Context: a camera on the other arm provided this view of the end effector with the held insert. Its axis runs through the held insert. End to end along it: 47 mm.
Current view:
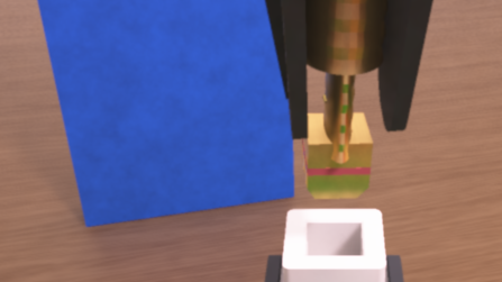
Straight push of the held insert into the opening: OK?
Not yet. Swing the held insert's tail end 3 deg left, pivoting on its tip. Turn it 7 deg clockwise, as seen from its tail end. Shift the held insert 2 mm to the far side. Then slide it straight in.
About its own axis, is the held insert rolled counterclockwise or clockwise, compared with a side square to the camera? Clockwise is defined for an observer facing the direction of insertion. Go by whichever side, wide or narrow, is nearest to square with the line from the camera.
counterclockwise
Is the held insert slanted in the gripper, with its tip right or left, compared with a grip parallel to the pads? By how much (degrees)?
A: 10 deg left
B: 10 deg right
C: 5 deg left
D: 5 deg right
C
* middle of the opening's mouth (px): (334, 237)
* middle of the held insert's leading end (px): (333, 187)
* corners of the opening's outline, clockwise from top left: (306, 220), (361, 220), (363, 254), (305, 254)
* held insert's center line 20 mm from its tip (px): (339, 91)
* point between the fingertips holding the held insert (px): (343, 116)
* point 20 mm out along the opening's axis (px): (334, 152)
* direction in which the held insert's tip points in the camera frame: [-0.05, 0.79, 0.61]
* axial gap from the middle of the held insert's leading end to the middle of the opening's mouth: 13 mm
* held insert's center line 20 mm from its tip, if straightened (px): (333, 90)
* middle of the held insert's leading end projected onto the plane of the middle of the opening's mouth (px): (333, 241)
